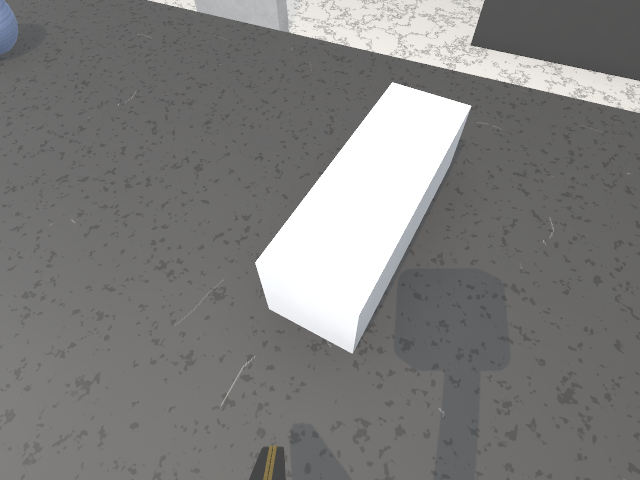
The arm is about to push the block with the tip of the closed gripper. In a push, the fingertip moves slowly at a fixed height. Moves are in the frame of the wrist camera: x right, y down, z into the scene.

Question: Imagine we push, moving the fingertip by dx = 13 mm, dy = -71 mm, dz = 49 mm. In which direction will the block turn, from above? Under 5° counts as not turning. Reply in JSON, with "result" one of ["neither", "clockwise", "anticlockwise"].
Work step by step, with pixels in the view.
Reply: The push goes from (273, 452) to (312, 250).
In the view, it goes mostly up.
The center of mass is at (374, 203). Projected to the push's height, it's at (375, 198).
The push's line passes left of the center of mass.
Pushing up, left of the center of mass, turns it clockwise.
Answer: {"result": "clockwise"}

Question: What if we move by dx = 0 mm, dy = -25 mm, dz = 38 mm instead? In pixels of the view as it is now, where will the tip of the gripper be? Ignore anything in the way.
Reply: (283, 350)

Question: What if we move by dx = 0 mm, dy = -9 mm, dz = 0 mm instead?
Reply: (274, 427)

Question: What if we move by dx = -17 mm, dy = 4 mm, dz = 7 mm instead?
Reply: (231, 452)

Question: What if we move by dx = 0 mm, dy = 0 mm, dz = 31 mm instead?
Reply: (282, 412)

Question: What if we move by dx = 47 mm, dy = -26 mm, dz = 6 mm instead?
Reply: (400, 372)
